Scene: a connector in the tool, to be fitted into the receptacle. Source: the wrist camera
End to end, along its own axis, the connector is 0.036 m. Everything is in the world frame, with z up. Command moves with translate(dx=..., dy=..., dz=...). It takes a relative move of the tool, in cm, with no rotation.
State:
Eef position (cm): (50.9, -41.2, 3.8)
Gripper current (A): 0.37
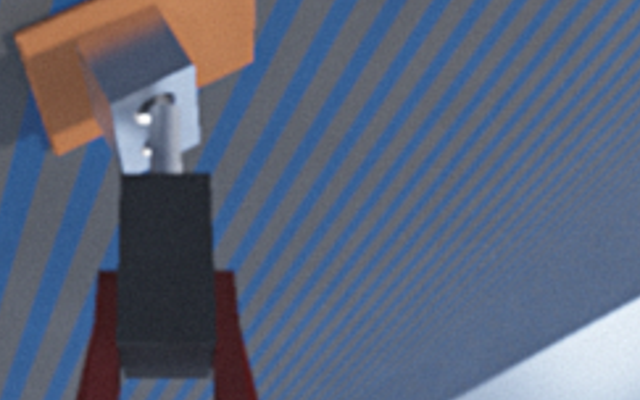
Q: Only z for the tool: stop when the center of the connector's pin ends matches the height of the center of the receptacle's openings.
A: translate(dx=0.0, dy=0.0, dz=-0.2)

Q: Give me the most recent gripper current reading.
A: 0.37 A

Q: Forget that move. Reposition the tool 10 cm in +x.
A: translate(dx=10.0, dy=0.0, dz=0.0)
